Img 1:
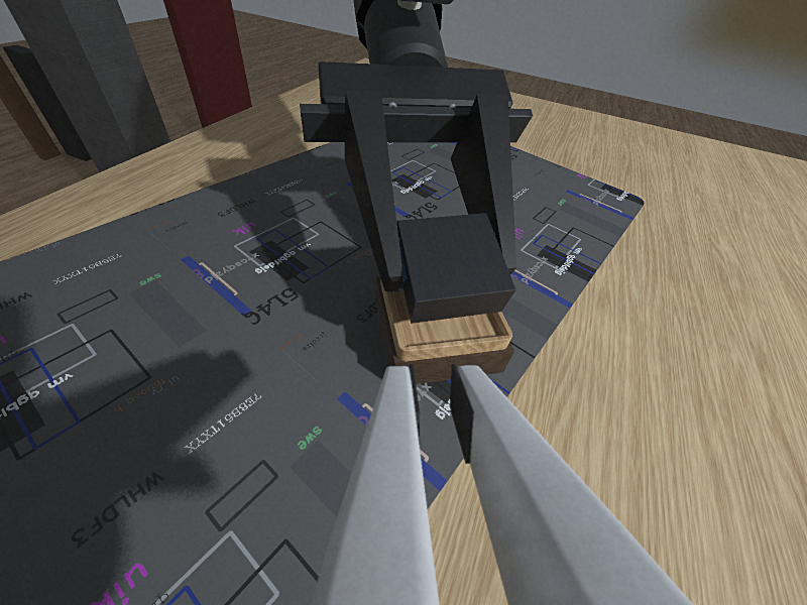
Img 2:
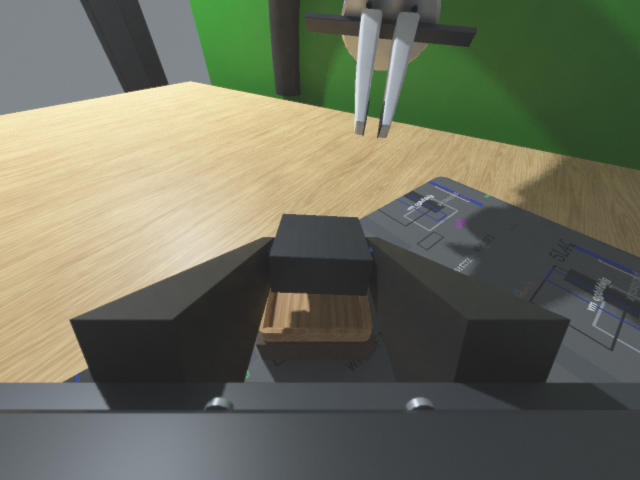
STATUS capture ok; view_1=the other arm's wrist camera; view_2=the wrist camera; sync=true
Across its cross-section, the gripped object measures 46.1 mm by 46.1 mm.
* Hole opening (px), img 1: (443,300)
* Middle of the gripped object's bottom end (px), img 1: (445,278)
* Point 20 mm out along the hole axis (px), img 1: (449,273)
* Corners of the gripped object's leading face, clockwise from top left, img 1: (394,247), (475,239), (501,312), (410,323)
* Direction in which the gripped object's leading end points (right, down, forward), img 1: [-0.08, 0.49, 0.87]
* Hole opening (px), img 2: (316,285)
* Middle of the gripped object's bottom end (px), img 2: (318,266)
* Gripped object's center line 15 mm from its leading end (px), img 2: (320,243)
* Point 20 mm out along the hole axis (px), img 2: (315,264)
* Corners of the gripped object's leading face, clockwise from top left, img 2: (283,243), (354,246), (366,296), (271,292)
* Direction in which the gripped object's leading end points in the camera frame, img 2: [-0.06, 0.87, 0.50]
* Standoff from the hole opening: 17.5 mm
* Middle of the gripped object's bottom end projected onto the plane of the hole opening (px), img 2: (319,284)
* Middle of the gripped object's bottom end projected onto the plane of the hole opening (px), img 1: (440,301)
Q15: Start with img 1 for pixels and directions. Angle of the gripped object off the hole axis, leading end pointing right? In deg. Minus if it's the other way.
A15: -3
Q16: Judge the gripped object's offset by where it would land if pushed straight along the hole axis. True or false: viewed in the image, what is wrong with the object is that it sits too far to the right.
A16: False
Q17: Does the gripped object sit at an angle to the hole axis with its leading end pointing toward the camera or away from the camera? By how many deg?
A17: Away, 13 deg
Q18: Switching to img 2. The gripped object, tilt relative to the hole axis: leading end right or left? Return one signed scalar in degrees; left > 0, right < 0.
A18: 3
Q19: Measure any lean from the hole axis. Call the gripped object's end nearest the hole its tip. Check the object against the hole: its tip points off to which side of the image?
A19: Left
